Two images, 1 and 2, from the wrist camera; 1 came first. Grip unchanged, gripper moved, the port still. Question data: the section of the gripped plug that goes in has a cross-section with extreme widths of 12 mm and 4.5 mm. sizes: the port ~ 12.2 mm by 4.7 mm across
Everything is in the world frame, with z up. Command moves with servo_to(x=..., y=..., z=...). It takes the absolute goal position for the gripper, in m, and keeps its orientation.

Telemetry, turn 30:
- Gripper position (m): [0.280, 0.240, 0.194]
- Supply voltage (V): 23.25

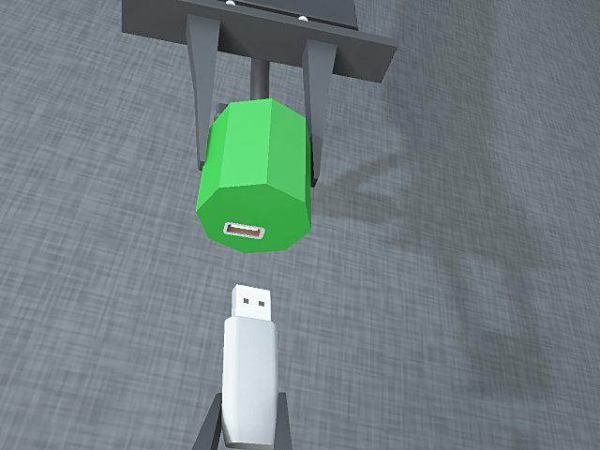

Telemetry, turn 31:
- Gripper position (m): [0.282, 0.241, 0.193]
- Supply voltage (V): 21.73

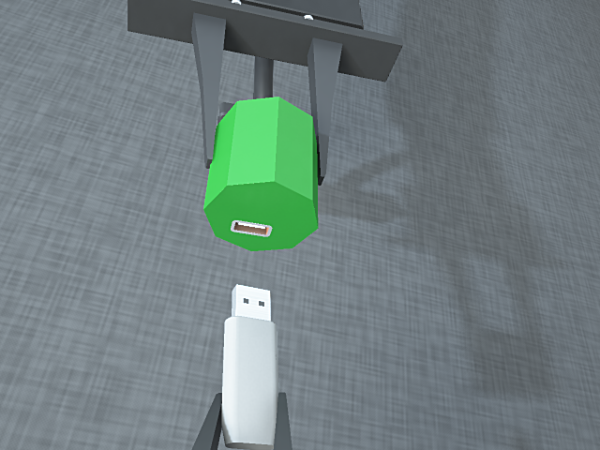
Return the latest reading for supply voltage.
21.73 V

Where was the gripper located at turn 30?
[0.280, 0.240, 0.194]
